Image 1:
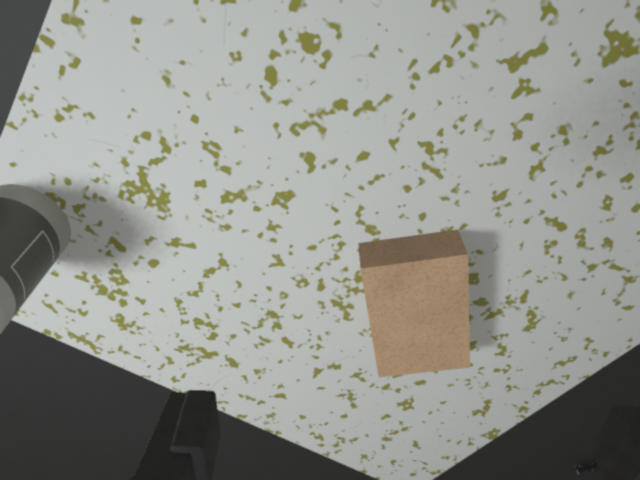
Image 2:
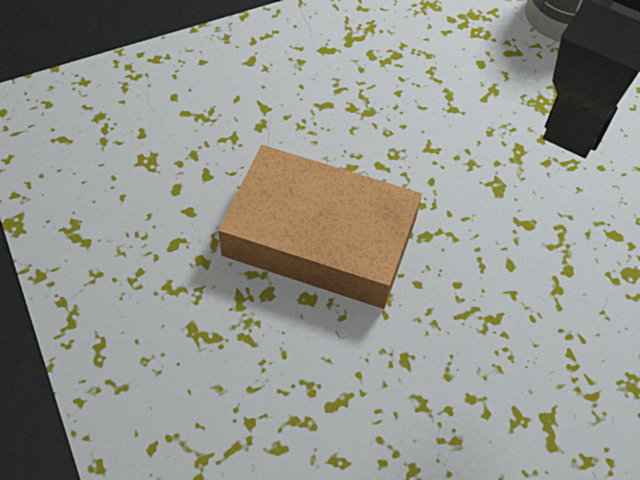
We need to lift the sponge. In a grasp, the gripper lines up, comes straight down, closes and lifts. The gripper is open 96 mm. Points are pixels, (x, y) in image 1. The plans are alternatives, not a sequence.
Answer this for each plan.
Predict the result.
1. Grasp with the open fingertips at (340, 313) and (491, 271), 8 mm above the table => It's held firmly, and lifts cleanly.
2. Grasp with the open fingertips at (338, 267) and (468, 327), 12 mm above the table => A finger hits the sponge on the way in.
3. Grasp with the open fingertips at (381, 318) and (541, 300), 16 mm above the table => A finger hits the sponge on the way in.
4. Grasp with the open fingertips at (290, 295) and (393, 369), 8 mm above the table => A finger catches its edge, and pushes it aside.
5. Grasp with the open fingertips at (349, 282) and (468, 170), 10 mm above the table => It slips out as the fingers close.
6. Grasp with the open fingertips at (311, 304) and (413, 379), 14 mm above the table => It slips out as the fingers close.
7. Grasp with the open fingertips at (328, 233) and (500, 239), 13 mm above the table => It slips out as the fingers close.
